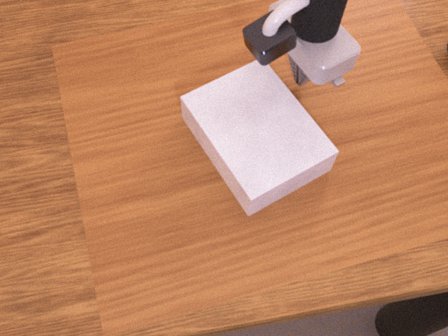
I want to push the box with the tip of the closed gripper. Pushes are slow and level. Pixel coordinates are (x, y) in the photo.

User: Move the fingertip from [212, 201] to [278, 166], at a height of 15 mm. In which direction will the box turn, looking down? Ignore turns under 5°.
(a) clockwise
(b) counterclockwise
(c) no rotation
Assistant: b
